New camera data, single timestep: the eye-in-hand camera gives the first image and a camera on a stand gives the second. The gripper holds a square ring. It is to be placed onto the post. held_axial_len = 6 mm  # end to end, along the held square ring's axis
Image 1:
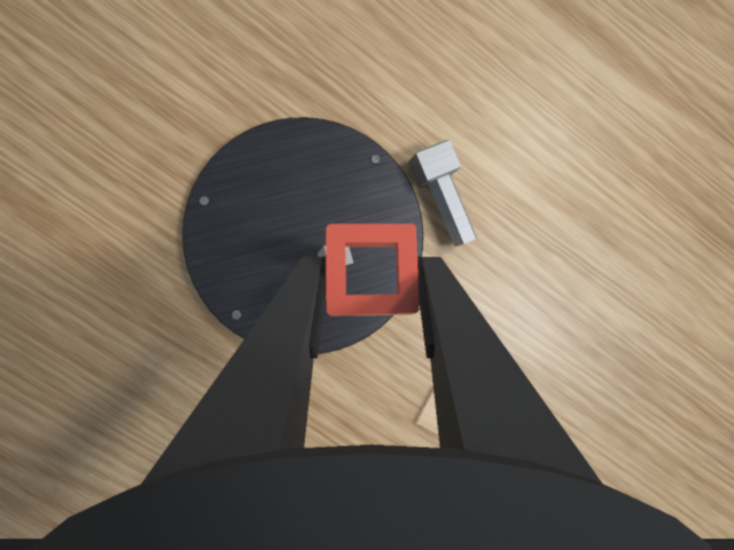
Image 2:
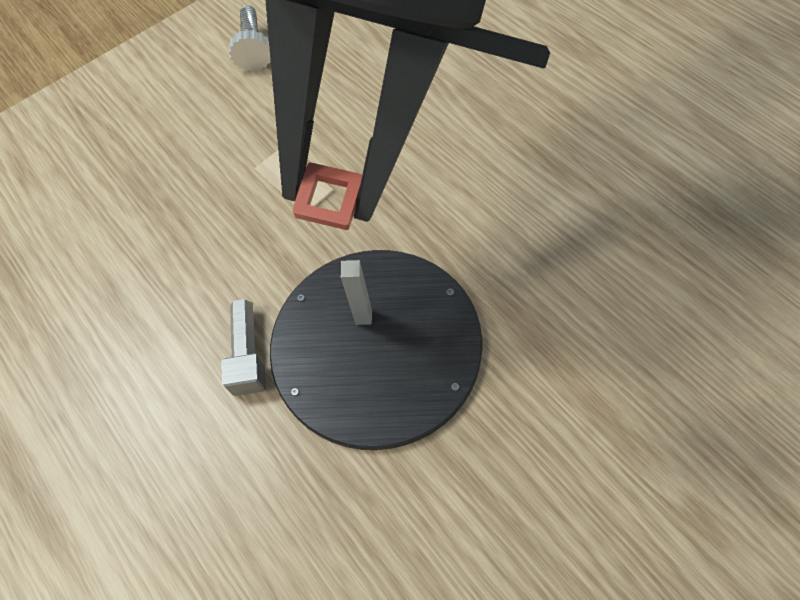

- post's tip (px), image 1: (338, 254)
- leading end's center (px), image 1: (371, 271)
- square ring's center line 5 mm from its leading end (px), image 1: (372, 268)
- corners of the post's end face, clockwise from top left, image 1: (323, 246), (347, 239), (353, 262), (330, 269)
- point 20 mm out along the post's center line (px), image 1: (344, 251)
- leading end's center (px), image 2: (329, 199)
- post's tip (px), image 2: (350, 268)
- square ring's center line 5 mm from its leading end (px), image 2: (327, 193)
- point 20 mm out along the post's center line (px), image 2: (344, 246)
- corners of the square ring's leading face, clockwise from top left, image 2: (310, 168), (364, 180), (348, 231), (293, 218)
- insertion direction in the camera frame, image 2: [0.07, 0.44, 0.89]
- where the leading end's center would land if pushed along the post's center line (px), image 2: (344, 254)
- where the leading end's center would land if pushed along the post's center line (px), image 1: (351, 273)
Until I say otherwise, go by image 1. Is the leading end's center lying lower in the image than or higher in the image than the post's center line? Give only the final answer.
lower
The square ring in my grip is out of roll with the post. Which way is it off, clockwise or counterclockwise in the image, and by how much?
Clockwise, by 16°.
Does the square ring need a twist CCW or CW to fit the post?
It needs a 16° twist CCW.
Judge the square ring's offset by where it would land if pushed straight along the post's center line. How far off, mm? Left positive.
-4.8 mm
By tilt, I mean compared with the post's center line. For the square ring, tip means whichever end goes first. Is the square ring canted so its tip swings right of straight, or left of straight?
Right
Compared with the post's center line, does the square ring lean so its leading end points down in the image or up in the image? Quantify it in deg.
down, 9°
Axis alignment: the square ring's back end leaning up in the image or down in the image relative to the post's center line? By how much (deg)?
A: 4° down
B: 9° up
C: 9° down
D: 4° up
B
